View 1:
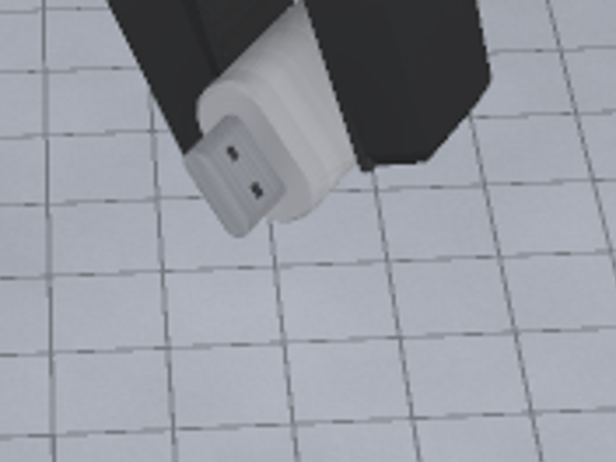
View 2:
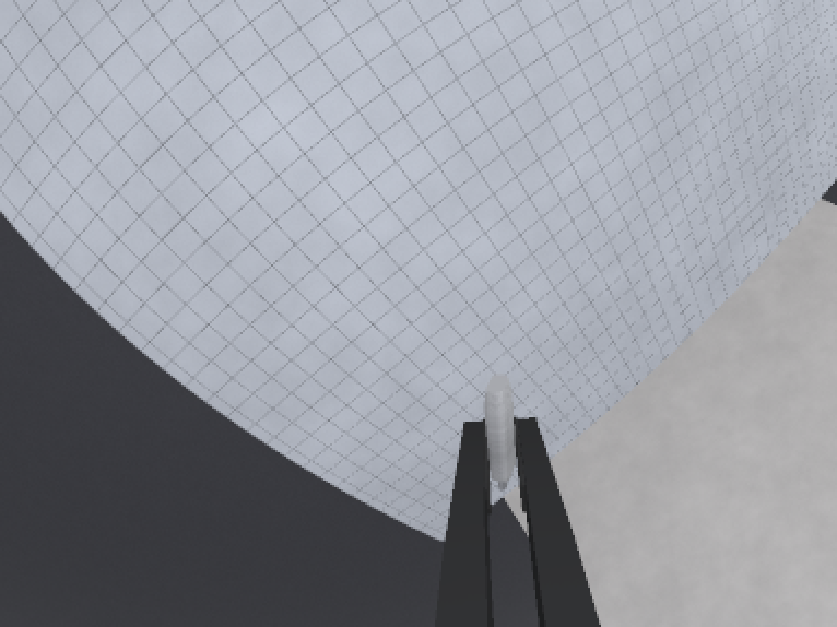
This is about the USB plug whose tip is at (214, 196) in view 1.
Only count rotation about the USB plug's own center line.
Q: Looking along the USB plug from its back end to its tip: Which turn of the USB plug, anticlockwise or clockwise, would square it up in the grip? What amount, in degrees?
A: Anticlockwise, 18 degrees

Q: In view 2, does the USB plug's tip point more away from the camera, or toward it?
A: Away

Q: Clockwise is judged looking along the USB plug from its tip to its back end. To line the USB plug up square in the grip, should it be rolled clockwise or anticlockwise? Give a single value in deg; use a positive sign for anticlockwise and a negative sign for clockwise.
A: -18

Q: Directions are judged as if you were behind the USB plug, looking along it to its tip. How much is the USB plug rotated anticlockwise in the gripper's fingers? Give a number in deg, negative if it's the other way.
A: -18
